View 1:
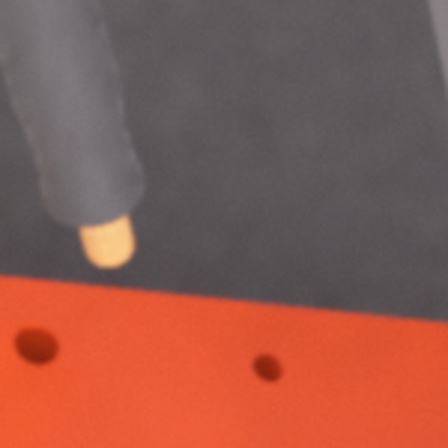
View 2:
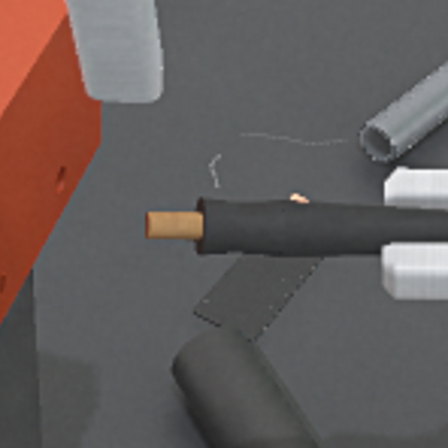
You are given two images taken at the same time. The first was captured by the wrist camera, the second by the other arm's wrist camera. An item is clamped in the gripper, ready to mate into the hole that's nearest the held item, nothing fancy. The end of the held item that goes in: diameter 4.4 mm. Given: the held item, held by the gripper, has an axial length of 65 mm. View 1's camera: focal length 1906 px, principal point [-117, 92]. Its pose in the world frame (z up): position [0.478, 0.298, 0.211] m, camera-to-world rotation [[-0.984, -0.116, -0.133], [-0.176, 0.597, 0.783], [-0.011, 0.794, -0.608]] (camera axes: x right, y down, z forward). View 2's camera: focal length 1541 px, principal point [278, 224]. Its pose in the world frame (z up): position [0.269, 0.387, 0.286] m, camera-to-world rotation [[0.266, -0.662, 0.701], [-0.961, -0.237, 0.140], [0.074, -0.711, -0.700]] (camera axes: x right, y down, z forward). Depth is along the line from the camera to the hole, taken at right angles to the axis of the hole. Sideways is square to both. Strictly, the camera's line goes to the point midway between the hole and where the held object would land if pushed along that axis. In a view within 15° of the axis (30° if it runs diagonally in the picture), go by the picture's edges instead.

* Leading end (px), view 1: [110, 248]
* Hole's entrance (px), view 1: [36, 344]
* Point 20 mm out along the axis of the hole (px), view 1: [89, 235]
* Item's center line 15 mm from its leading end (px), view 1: [79, 140]
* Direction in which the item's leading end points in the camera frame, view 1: [0.26, 0.69, 0.68]
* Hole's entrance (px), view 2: [60, 180]
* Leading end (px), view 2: [147, 225]
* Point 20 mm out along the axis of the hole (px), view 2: [180, 210]
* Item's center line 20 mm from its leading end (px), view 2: [270, 228]
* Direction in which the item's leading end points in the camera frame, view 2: [-0.96, -0.02, -0.26]
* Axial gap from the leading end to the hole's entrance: 15.7 mm
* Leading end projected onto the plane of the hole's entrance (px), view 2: [53, 201]
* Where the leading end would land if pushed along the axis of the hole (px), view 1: [67, 332]
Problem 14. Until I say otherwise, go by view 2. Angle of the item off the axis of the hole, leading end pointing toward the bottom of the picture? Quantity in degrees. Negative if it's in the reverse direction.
12
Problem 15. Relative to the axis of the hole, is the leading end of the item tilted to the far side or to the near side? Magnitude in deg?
24° to the near side
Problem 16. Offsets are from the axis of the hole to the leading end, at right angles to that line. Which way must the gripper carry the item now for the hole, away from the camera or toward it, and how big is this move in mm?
Away from the camera, 1.0 mm.
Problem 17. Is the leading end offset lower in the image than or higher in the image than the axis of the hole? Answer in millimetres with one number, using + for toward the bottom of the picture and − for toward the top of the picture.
3.6
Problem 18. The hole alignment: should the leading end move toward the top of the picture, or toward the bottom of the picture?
Up
